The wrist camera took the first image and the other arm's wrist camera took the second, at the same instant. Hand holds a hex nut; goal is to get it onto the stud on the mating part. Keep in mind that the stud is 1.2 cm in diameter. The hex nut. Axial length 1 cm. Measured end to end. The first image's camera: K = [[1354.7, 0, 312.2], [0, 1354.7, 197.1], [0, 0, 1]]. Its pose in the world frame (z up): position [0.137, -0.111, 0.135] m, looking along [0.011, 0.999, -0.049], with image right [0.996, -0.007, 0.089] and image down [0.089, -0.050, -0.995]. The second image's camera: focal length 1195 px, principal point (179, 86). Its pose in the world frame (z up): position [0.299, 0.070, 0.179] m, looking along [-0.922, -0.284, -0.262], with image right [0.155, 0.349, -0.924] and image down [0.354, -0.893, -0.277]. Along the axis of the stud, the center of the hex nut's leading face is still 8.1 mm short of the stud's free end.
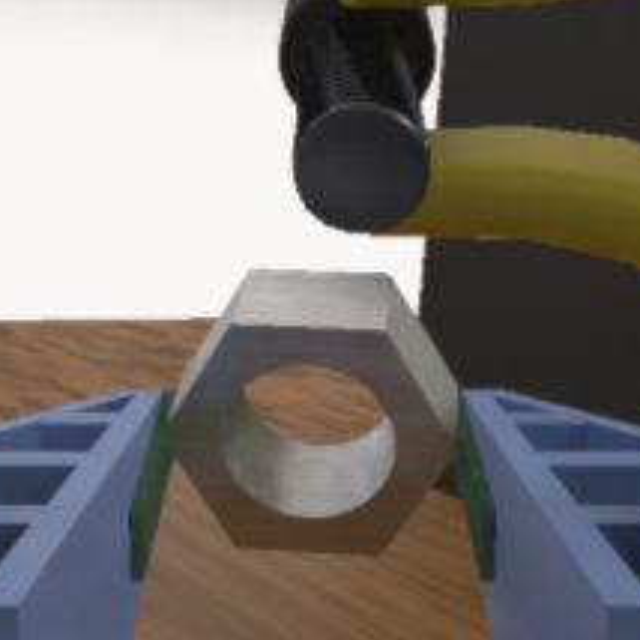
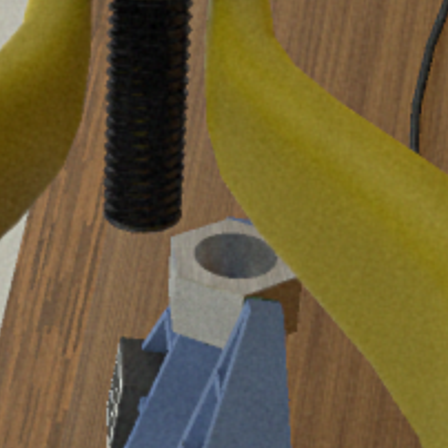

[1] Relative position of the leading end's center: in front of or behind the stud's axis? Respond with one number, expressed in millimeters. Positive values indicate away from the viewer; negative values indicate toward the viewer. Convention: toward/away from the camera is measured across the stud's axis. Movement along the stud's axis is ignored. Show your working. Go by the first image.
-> The first image: leading end at (320, 377), stud at (361, 171)
The second image: leading end at (235, 255), stud at (142, 216)
Let g be the gap along the axis, d the offset away from the first image's camera, and s the offset to the right in the first image
s ≈ -3.3 mm
In the first image it looks 16.5 mm out along the axis: 0.34 g + 0.94 d + 0.04 s = 16.5
In the second image it looks 5.4 mm out along the axis: 0.89 g - 0.02 d + 0.45 s = 5.4
Solving: g = 8.1 mm, d = 14.8 mm
So: 14.8
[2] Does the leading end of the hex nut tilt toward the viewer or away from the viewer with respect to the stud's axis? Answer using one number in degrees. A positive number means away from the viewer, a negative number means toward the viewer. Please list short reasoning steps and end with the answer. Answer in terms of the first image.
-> If it were straight, the hex nut would be seen about 28° from end-on
It's seen about 29° from end-on
Its tail end leans 29 - 28 = 1° away from the viewer, so its leading end points toward the viewer
So: -1
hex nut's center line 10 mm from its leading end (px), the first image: (308, 442)
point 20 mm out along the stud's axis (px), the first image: (365, 268)
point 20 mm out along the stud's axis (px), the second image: (137, 333)
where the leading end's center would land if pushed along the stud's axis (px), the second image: (238, 207)
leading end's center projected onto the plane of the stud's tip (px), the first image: (321, 332)
